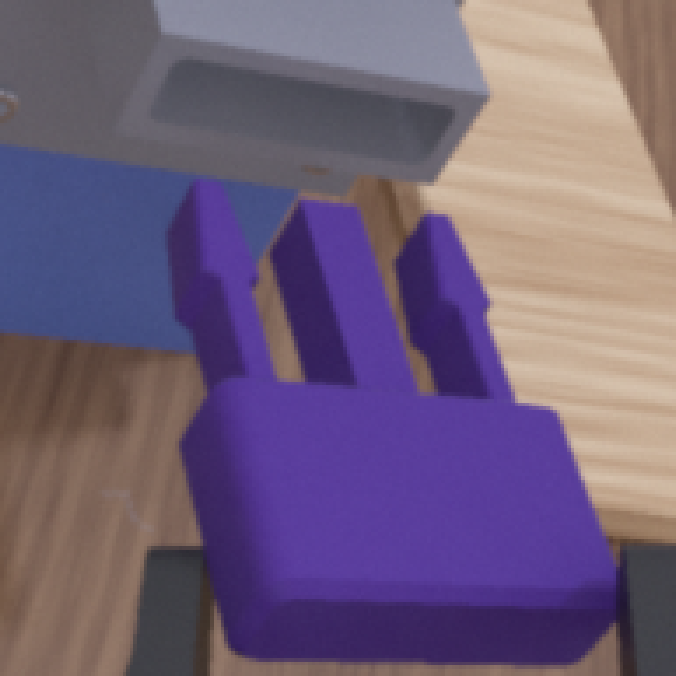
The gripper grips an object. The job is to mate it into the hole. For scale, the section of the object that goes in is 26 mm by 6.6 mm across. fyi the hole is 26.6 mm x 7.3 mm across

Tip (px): (310, 225)
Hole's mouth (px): (306, 113)
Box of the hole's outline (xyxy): [144, 55, 460, 166]
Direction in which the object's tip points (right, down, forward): [-0.25, -0.77, 0.59]
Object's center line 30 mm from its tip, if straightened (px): (400, 526)
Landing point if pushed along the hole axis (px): (281, 127)

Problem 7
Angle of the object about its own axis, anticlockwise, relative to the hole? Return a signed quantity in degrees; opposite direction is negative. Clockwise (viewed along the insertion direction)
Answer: 0

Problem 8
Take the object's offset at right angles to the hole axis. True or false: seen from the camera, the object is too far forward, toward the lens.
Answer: False

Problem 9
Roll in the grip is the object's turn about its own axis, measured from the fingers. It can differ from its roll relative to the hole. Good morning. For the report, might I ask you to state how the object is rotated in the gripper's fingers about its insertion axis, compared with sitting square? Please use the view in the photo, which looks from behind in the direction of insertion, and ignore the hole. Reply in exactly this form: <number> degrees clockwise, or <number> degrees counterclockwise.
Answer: 27 degrees clockwise

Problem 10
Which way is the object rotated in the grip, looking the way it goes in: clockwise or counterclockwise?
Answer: clockwise
